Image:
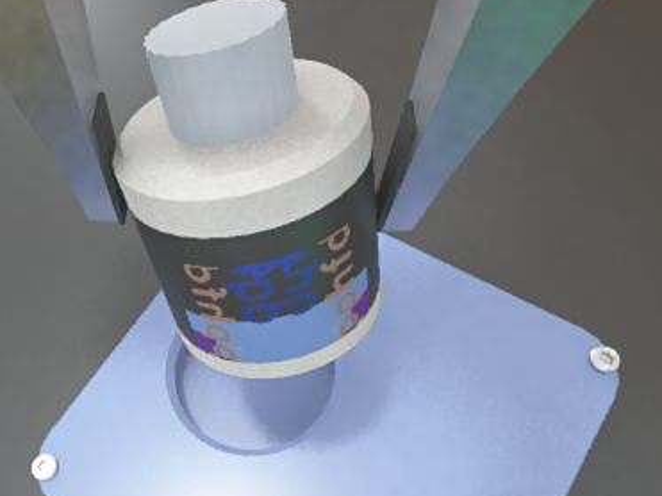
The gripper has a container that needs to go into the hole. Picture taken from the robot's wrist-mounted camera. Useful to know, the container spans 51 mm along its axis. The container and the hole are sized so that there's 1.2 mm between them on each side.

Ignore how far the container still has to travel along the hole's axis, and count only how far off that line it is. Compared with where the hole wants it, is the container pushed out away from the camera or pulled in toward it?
Pulled in
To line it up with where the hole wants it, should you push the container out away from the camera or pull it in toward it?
Push out
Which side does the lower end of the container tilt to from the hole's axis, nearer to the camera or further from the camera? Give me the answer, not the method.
nearer
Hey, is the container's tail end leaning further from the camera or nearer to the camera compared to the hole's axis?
further
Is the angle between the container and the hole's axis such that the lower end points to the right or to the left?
right
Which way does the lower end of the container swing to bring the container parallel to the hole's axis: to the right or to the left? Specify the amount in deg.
1.9° left
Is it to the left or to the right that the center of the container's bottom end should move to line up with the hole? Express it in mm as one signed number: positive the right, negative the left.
-8
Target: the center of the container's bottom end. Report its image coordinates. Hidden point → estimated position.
(277, 306)
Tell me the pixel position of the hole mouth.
(252, 366)
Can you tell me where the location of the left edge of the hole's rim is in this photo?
(173, 382)
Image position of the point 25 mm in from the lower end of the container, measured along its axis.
(252, 194)
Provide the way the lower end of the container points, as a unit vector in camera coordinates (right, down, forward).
[0.22, 0.69, 0.69]
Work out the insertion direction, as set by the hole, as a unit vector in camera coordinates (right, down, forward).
[0.14, 0.40, 0.91]
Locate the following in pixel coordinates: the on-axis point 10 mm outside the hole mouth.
(248, 352)
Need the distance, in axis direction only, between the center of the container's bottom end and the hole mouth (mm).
36
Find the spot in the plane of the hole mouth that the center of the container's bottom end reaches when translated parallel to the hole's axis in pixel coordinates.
(286, 369)
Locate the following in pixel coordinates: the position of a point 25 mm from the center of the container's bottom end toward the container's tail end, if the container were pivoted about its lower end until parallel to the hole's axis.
(268, 235)
